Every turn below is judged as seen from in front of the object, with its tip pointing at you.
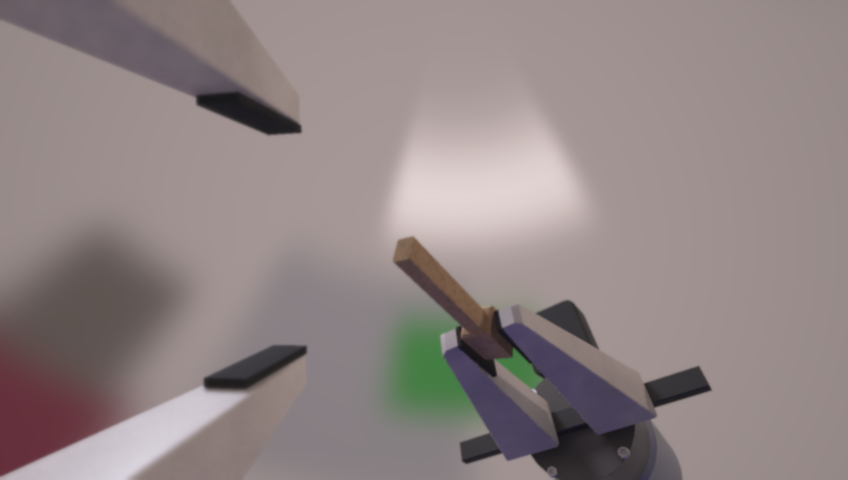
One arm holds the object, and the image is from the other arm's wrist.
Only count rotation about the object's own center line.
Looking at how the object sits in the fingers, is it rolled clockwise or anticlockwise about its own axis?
clockwise
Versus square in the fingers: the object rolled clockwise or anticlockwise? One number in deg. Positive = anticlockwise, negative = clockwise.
-16.9
